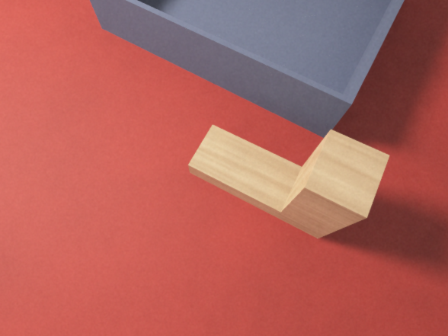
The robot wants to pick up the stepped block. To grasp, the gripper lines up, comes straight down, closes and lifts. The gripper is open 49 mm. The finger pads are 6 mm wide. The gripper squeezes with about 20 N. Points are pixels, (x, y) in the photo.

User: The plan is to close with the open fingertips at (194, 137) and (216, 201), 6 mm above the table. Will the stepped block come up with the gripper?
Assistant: No
